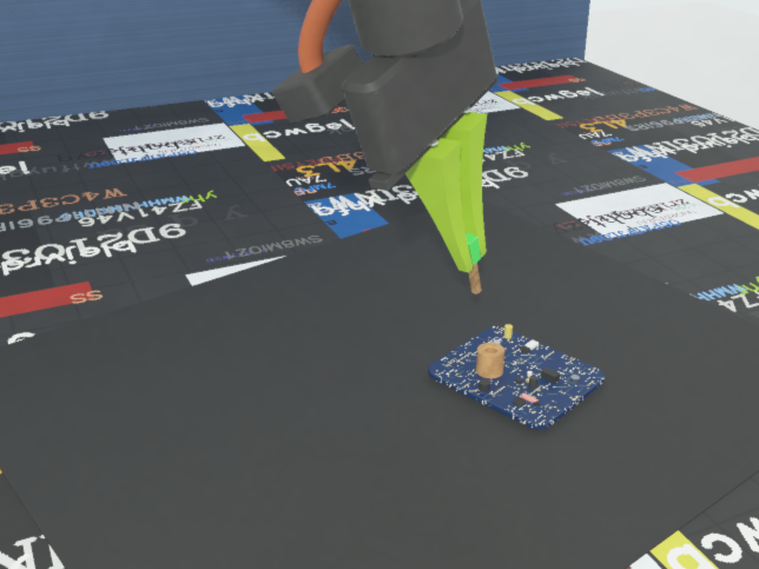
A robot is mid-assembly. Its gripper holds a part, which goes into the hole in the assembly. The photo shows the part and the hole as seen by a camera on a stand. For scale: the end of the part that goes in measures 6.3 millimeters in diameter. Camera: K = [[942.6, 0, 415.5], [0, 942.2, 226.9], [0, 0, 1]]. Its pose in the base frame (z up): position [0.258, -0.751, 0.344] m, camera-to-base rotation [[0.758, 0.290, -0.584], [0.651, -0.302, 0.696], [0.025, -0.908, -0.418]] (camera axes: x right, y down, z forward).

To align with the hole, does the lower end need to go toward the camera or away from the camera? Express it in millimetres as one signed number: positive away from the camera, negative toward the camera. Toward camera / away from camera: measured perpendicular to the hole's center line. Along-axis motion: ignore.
-5.0
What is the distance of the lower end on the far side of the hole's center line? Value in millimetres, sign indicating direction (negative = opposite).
5.0
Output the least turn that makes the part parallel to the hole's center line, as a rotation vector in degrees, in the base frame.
[-18, -2, 0]
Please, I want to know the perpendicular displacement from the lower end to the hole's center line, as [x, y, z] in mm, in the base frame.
[12.5, 2.7, 0.0]
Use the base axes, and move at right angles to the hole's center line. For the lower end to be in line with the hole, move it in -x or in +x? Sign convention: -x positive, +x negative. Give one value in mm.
-12.5
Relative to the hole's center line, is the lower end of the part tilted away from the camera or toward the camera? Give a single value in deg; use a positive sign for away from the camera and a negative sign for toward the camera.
15.7
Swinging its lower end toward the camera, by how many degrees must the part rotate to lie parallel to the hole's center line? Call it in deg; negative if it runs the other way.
15.7
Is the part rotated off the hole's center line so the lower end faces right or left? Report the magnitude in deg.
Right, 8.7°
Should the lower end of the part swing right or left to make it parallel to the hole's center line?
Left
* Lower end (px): (476, 290)
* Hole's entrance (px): (491, 350)
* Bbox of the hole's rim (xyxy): [485, 346, 497, 353]
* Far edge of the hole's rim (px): (491, 346)
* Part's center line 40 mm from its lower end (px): (468, 242)
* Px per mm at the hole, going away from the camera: 0.8
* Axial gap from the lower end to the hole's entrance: 40.0 mm
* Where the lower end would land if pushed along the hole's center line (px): (473, 344)
